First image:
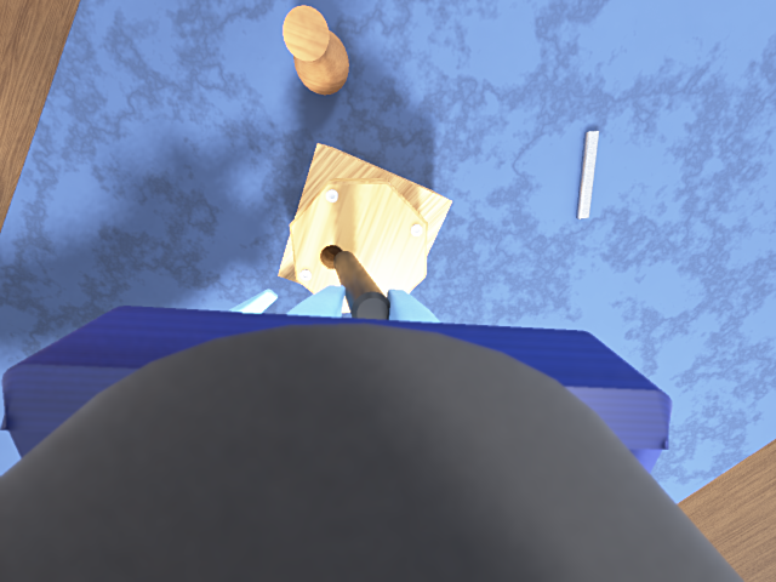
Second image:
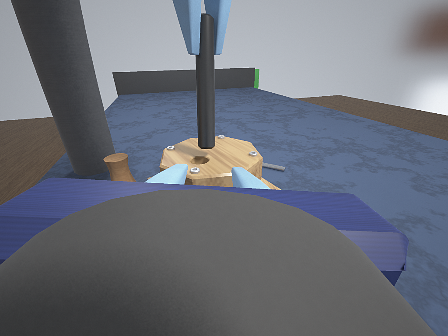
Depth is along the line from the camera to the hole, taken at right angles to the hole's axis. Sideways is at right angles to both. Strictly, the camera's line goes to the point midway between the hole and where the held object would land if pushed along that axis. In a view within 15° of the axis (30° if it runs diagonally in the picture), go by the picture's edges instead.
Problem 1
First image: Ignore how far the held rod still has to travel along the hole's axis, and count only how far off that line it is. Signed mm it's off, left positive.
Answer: -7.9 mm
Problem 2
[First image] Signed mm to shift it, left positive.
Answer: 7.9 mm
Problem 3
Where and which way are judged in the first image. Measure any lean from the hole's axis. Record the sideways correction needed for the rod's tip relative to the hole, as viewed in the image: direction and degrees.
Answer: Right, 8°
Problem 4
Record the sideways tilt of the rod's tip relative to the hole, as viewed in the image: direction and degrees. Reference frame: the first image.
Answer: Left, 8°
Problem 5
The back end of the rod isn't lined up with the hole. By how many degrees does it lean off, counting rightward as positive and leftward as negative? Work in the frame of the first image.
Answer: +8°
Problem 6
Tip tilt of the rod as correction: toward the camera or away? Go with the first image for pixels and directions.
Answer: As correction, the tip should be tilted 10° toward the camera.
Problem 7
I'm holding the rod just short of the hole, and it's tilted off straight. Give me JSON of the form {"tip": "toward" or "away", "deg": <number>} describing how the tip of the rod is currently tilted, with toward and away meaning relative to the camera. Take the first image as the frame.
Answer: {"tip": "away", "deg": 10}
